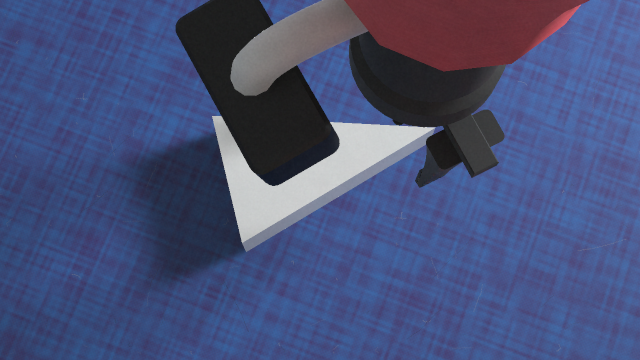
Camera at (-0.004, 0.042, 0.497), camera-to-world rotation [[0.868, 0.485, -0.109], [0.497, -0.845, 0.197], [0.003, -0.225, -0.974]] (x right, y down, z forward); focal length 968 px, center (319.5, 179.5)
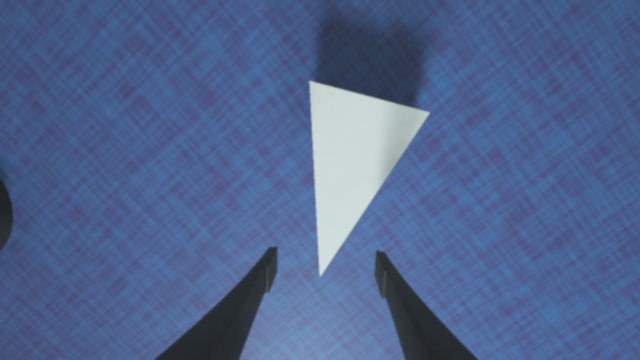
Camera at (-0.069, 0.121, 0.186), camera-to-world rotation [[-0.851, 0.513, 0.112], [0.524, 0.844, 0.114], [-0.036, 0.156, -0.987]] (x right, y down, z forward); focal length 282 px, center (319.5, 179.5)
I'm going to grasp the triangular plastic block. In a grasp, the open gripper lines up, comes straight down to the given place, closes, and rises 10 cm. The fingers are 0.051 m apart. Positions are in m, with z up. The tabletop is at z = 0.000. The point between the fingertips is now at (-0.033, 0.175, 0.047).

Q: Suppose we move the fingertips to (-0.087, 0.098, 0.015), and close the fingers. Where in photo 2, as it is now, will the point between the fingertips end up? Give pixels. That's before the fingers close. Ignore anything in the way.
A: (336, 85)

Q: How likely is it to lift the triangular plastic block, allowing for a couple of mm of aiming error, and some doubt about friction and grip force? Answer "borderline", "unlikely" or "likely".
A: borderline

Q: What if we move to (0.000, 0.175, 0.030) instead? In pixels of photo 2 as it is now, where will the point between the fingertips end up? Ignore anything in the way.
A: (279, 274)

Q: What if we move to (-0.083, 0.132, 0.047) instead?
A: (367, 138)

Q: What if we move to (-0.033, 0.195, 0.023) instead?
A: (343, 270)

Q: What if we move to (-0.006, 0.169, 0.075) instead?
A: (264, 306)

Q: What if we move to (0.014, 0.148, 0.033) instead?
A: (232, 251)
